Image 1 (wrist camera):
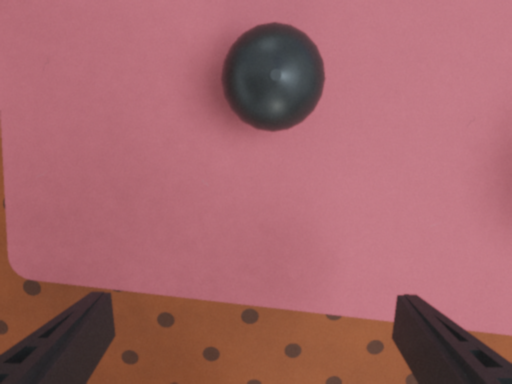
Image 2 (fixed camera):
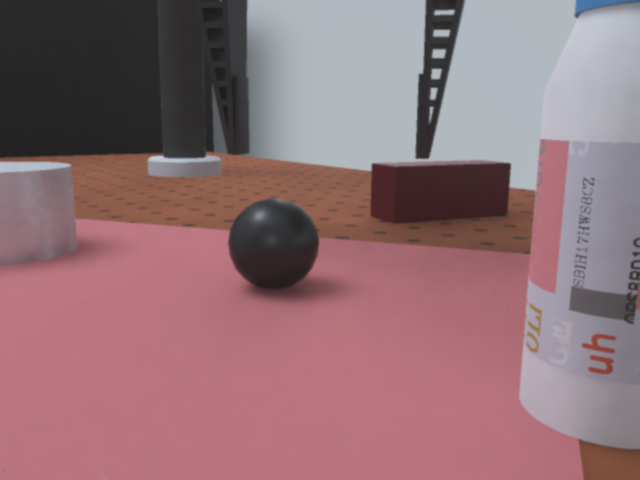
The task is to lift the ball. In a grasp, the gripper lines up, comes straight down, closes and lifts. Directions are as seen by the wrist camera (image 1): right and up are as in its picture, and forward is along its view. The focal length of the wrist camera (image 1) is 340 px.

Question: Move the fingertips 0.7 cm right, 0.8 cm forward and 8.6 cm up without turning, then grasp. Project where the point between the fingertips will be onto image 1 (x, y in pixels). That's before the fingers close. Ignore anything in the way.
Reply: [273, 63]

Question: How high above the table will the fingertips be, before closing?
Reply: 2.1 cm

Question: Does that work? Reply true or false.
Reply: true

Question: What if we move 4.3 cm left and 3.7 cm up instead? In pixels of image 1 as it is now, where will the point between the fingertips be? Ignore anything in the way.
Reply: [122, 202]

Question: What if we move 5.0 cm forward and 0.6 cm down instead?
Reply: [254, 288]

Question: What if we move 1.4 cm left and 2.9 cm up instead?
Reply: [210, 225]

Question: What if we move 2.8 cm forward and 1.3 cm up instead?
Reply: [254, 259]
